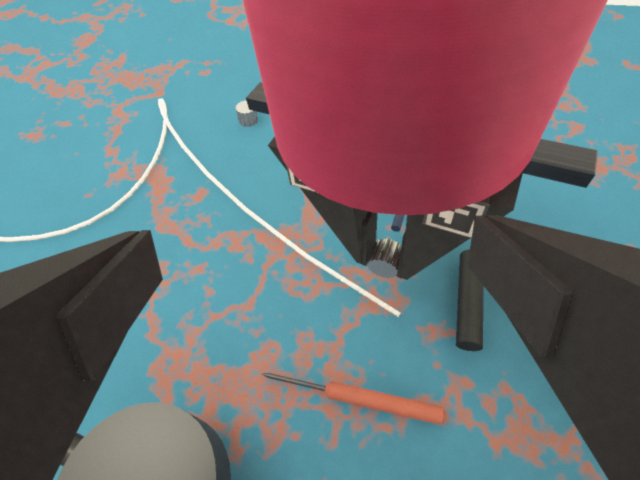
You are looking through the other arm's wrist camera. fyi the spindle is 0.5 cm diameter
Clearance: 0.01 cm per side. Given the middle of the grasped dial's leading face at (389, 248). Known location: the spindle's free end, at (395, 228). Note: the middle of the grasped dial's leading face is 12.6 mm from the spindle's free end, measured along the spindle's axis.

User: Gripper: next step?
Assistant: It's lined up and straight, so slide it straight on.
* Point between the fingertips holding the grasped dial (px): (385, 261)
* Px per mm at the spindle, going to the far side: 1.1
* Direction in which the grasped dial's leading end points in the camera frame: [0.37, -0.78, 0.50]
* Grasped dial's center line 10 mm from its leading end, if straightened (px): (384, 264)
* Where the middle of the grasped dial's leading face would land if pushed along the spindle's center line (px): (395, 228)
